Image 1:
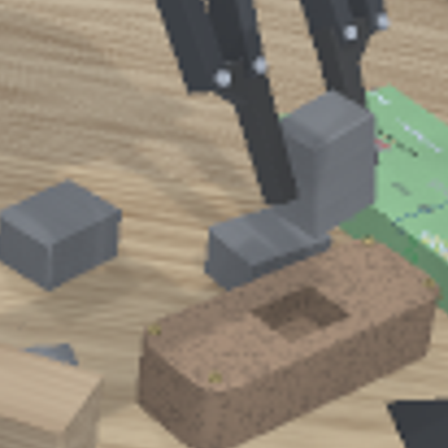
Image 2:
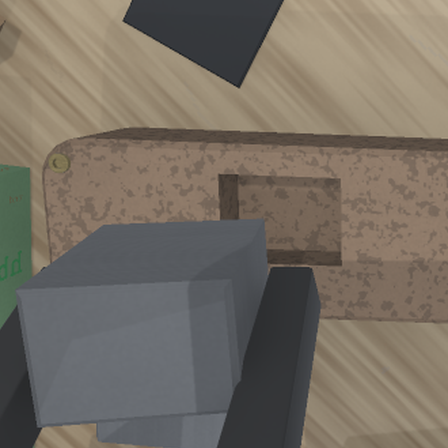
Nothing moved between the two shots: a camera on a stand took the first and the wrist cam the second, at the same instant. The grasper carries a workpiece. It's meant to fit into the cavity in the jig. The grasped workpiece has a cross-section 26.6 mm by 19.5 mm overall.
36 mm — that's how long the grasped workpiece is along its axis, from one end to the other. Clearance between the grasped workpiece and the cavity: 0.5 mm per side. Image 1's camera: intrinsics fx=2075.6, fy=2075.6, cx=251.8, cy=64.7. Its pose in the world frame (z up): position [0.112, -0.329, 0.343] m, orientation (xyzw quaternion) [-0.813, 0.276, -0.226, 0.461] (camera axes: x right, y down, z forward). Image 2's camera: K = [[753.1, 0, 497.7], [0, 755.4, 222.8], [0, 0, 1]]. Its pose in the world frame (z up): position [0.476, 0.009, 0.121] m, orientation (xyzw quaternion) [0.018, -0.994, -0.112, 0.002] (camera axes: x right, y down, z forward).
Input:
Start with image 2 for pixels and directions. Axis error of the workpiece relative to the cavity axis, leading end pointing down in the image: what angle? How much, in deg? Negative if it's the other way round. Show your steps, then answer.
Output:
Leading end at (191, 273)
30 mm back along its center line: (145, 338)
If it were straight, that would be at (106, 334)
The difference has a component of 4.5 px down in the image
At about 6.77 px/mm, that's 4.5 / 6.77 = 0.7 mm
Its back end leans asin(0.7 / 30) = 1° that way, so its leading end points up in the image
Answer: -1
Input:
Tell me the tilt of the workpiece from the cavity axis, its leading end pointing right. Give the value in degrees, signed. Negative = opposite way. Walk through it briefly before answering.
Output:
Leading end at (191, 273)
30 mm back along its center line: (145, 338)
If it were straight, that would be at (106, 334)
The difference has a component of 36.6 px right
At about 7.11 px/mm, that's 36.6 / 7.11 = 5.1 mm
Its back end leans asin(5.1 / 30) = 10° that way, so its leading end points left
Answer: -10
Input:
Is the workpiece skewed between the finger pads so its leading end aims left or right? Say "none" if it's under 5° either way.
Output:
Left
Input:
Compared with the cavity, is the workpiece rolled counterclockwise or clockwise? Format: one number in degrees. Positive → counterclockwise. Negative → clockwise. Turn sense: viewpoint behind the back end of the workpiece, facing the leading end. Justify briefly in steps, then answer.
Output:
Across its leading end, its midline runs from (118, 276) to (263, 269)
Matched to the cavity, that would run from (118, 274) to (263, 272)
So it's rolled about 2° counterclockwise
Answer: 2
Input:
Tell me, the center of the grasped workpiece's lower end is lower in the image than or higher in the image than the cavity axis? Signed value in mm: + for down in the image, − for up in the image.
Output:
1.1
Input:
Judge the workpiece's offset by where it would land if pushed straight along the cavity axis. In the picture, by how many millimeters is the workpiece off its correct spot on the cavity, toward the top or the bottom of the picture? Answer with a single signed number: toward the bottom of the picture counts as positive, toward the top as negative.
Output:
+1.1 mm
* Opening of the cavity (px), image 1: (300, 313)
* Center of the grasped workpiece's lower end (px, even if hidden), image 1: (324, 209)
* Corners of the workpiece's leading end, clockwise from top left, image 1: (277, 214), (332, 180), (370, 204), (316, 239)
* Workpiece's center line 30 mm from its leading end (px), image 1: (323, 133)
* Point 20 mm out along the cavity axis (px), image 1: (308, 262)
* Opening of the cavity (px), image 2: (280, 220)
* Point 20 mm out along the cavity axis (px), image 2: (252, 242)
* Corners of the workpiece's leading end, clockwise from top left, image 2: (112, 228), (259, 222), (266, 315), (124, 323)
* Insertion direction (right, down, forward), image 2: [0.00, -0.22, 0.97]
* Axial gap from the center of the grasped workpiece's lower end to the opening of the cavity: 37.7 mm
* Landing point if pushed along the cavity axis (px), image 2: (257, 225)
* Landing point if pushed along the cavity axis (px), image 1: (309, 306)
